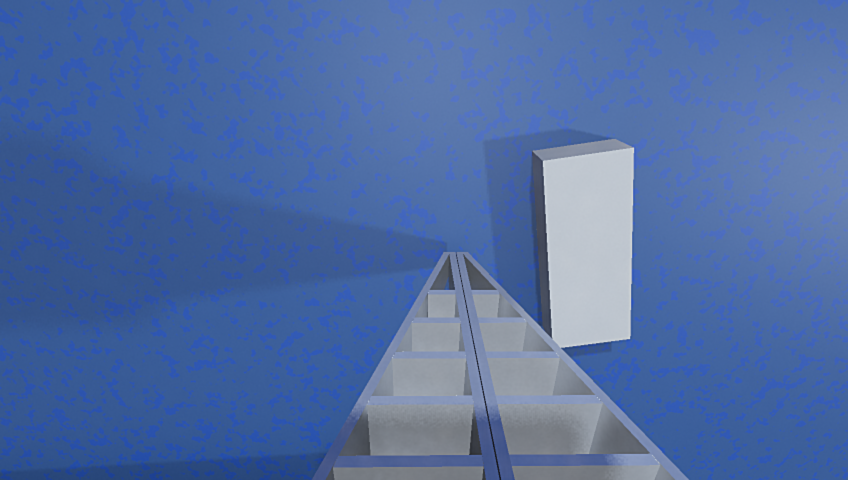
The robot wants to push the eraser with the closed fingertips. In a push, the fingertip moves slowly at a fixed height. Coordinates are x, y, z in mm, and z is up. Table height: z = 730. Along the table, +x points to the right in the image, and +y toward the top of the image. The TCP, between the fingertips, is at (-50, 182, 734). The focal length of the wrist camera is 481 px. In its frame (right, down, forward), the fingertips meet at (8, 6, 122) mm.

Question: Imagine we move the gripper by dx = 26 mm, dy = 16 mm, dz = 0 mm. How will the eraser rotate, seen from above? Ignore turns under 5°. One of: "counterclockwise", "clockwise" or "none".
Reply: clockwise
